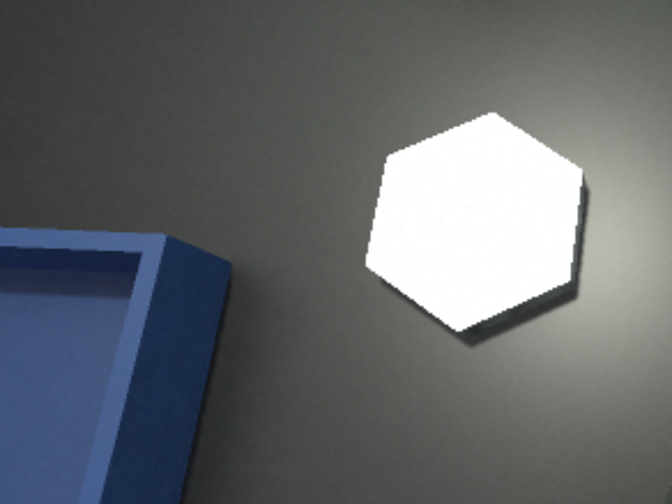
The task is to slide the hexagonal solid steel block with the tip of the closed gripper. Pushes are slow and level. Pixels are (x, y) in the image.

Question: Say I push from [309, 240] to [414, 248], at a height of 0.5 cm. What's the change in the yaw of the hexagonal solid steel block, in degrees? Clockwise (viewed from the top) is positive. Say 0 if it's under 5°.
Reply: -15

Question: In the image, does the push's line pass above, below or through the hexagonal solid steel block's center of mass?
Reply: Below it

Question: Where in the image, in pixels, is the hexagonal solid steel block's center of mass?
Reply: [480, 222]
